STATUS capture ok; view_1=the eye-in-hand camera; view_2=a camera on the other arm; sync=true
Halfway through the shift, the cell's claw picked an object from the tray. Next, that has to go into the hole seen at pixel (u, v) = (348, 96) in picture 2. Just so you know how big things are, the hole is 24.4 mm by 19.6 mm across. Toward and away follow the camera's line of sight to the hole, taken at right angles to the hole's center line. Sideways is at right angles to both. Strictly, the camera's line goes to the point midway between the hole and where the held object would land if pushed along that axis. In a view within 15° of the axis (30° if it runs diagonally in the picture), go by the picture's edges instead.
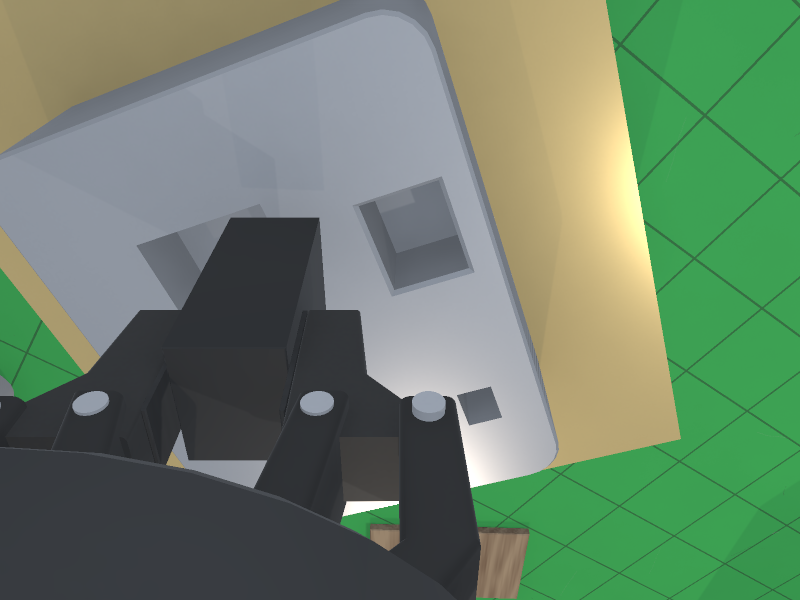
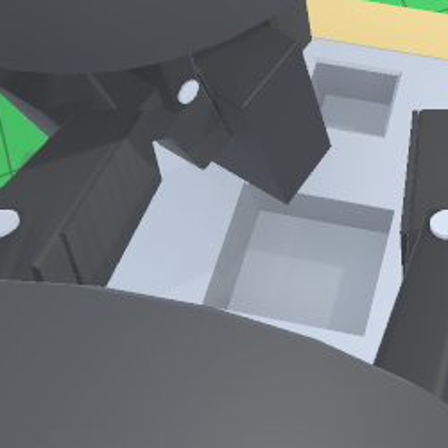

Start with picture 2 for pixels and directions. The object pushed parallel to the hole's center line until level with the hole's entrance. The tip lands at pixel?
[283, 177]
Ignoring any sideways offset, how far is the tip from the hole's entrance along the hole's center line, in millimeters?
15 mm
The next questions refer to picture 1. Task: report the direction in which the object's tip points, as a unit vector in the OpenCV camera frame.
[0.00, -0.53, 0.85]
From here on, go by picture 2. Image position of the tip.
[272, 154]
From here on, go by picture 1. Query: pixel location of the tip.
[280, 266]
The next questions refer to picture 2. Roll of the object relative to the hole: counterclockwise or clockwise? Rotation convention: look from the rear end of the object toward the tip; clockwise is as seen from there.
clockwise
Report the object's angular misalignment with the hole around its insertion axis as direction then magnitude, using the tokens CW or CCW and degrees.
CW 19.7
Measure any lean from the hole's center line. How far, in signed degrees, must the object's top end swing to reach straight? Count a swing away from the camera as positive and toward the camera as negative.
-1.8°
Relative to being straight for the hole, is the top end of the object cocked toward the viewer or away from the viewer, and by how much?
Away from the viewer, 1.8°
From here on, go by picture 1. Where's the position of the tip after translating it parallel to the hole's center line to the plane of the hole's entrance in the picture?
[291, 235]
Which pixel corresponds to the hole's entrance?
[415, 239]
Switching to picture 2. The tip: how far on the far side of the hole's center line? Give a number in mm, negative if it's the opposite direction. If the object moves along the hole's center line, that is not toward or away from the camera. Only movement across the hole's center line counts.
-18
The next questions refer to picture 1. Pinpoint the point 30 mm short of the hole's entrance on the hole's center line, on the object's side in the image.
[414, 309]
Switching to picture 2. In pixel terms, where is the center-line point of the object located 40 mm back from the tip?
[233, 68]
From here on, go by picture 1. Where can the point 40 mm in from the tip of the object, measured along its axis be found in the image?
[243, 379]
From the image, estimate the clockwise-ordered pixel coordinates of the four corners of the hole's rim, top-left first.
[358, 208], [438, 181], [469, 270], [394, 292]
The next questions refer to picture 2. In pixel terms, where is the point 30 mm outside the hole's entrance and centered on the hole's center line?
[334, 38]
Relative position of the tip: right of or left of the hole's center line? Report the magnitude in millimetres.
left, 24 mm
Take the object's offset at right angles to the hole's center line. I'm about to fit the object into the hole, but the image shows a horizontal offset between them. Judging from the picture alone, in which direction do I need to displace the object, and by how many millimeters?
Right, 24 mm.
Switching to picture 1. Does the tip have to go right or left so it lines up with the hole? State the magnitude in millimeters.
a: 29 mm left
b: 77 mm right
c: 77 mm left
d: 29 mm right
d
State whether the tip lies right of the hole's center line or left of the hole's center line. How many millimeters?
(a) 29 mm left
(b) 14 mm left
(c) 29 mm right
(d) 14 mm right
a
